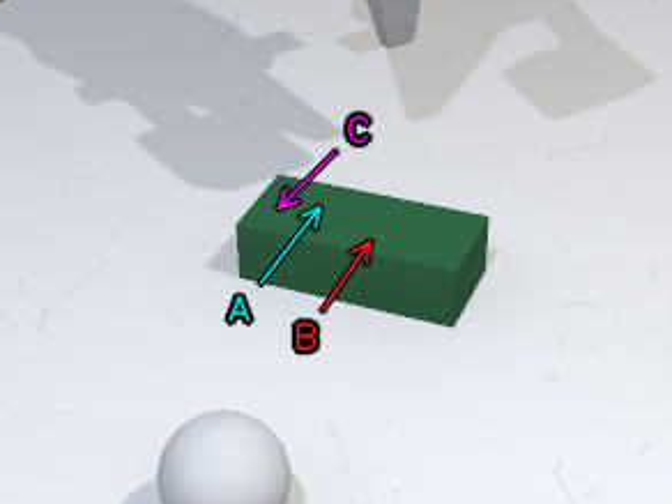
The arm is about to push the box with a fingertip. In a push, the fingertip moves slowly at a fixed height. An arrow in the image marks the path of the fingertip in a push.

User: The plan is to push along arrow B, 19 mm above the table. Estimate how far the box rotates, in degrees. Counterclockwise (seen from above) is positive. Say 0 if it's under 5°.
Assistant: 18
